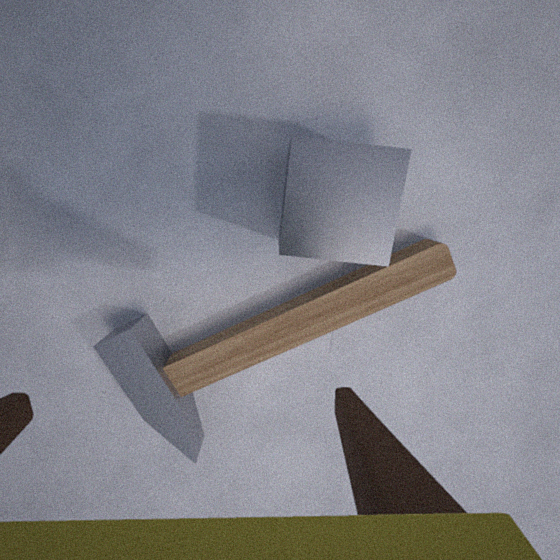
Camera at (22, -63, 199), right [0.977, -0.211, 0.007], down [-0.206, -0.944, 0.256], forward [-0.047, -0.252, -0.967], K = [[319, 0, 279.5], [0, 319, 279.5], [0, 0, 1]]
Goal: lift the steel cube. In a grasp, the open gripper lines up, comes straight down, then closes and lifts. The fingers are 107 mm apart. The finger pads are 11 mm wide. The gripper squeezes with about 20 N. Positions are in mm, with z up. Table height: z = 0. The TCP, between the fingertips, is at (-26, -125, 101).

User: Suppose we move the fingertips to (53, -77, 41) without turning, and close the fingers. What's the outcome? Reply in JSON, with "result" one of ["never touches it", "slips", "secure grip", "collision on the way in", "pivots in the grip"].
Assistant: {"result": "secure grip"}

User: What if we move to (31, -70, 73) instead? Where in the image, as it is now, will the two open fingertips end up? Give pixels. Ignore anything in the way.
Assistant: (165, 210) and (443, 206)

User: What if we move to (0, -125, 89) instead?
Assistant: (116, 373) and (394, 368)

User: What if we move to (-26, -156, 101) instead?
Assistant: (65, 475) and (348, 470)

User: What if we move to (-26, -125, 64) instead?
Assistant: (90, 355) and (321, 351)

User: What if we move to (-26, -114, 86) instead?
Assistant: (47, 357) and (323, 353)

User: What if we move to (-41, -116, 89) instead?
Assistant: (5, 372) and (284, 368)

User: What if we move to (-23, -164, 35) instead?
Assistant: (146, 389) and (330, 386)
